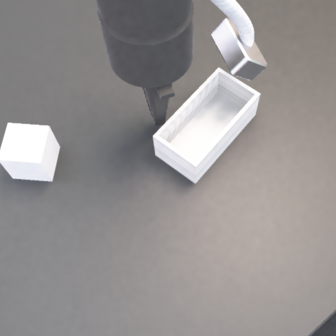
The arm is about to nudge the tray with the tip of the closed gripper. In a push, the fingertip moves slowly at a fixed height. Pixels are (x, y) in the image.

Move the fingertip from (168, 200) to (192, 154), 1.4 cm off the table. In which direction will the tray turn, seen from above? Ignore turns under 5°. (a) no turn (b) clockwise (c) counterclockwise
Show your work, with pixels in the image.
In the image, it goes mostly up.
The center of mass is at (207, 127).
The push's line passes through the center of mass.
Pushing up, through the center of mass, slides it with almost no turn.
Answer: a
